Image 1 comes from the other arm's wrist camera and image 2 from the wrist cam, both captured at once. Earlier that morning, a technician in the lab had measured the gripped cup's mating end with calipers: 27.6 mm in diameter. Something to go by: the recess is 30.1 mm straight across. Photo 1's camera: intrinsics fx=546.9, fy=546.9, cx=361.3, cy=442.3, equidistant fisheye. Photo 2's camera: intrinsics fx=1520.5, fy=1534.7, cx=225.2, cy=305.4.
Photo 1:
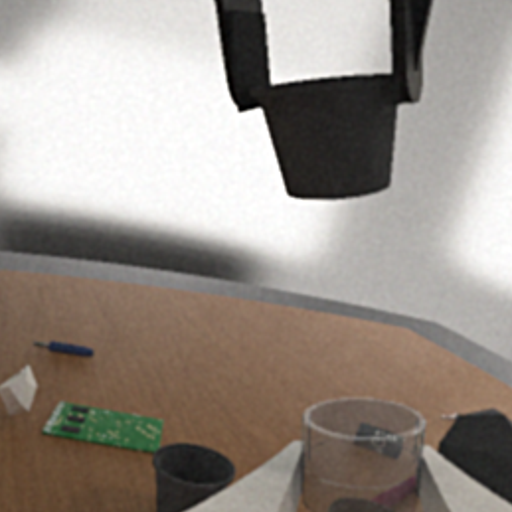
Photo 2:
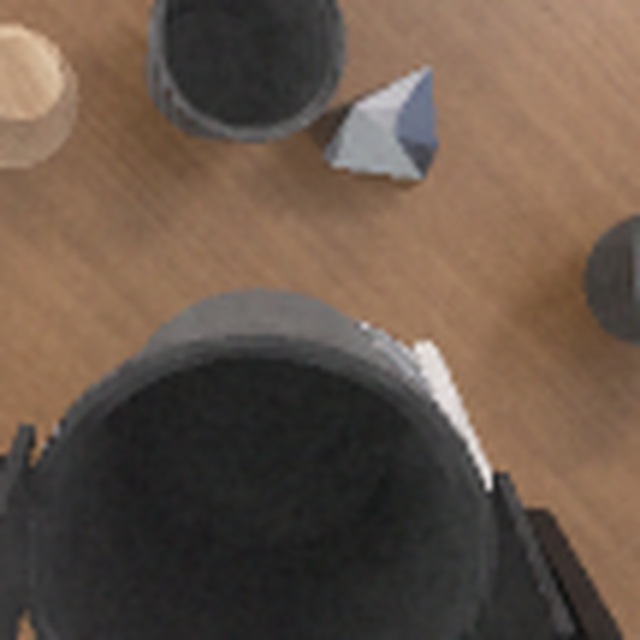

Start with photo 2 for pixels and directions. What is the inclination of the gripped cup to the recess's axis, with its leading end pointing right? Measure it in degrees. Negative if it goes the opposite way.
3.0
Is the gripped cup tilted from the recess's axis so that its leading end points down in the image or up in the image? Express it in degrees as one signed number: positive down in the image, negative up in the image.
-18.9
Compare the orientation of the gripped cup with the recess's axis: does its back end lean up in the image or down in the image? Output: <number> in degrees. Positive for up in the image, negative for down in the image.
-18.9
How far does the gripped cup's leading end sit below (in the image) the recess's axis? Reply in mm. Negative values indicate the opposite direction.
-5.2
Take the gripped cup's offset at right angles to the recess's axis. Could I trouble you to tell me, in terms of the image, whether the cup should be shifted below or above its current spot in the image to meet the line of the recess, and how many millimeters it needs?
Below, 5.2 mm
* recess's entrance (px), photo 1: (363, 416)
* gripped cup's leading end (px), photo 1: (338, 187)
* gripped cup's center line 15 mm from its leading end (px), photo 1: (332, 132)
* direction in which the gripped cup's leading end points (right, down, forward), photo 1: [0.07, 0.76, 0.65]
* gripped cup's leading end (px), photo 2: (261, 424)
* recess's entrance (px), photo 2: (321, 437)
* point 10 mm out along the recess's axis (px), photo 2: (327, 442)
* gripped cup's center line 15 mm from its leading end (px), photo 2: (258, 489)
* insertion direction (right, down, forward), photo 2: [-0.02, 0.02, 1.00]
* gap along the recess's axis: 61.2 mm
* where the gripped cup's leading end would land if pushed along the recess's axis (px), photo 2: (244, 400)
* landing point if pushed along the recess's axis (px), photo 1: (330, 406)
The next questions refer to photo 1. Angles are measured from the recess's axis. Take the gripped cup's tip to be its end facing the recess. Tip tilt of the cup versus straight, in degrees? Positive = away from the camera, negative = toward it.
+18.0°
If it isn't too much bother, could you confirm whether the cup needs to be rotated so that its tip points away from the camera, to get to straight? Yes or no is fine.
No
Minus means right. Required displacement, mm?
-9.3 mm
